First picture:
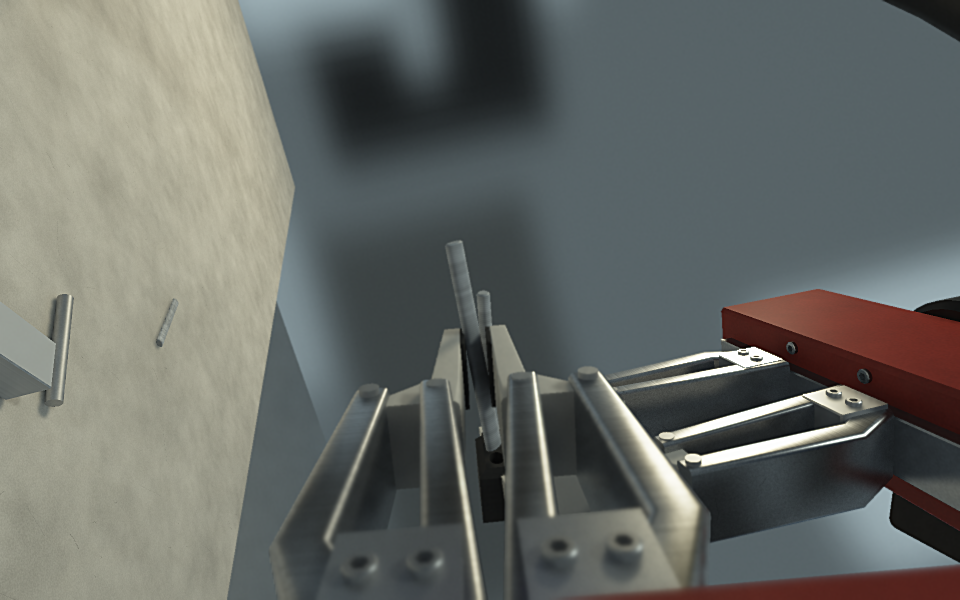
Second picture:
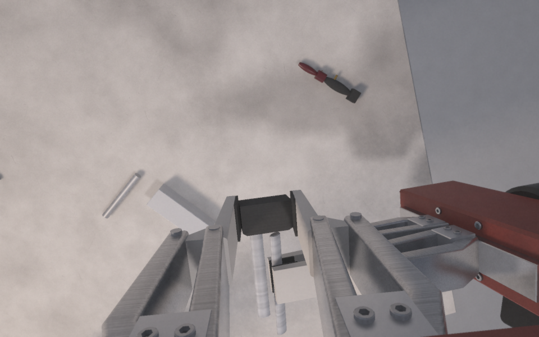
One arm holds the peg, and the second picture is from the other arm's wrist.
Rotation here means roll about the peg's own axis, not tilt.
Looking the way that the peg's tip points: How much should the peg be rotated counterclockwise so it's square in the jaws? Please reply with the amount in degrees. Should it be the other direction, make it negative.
+30
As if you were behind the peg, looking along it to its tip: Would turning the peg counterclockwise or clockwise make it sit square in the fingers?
counterclockwise
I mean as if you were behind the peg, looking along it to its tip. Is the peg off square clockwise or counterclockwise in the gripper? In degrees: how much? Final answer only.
clockwise, 30°
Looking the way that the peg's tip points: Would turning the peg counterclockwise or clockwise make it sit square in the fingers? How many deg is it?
counterclockwise, 30°
